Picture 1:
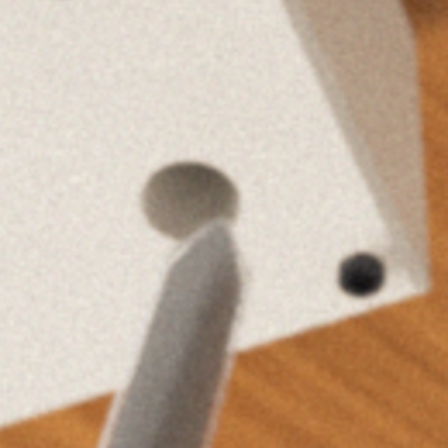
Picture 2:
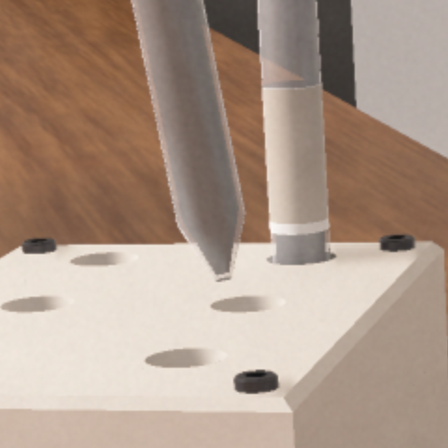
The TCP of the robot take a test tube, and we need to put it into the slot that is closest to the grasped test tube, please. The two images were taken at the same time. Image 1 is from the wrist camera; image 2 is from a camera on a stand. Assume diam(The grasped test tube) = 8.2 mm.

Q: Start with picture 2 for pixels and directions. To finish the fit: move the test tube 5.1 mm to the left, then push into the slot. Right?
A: No. Tilt the test tube's tail end 8° to the right, pivoting on its tip. Then make that move, and push it straight in.
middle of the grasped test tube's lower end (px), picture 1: (221, 226)
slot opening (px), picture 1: (190, 202)
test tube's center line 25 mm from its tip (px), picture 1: (163, 420)
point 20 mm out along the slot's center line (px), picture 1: (171, 329)
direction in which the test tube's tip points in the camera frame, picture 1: [0.06, -0.57, 0.82]
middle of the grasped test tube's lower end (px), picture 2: (223, 279)
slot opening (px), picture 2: (185, 357)
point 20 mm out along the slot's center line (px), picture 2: (174, 194)
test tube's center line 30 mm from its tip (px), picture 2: (173, 33)
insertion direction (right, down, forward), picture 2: [0.07, 0.97, 0.22]
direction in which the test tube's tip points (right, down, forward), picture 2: [0.20, 0.96, 0.19]
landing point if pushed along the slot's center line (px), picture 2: (228, 354)
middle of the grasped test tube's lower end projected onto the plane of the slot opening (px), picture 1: (228, 172)
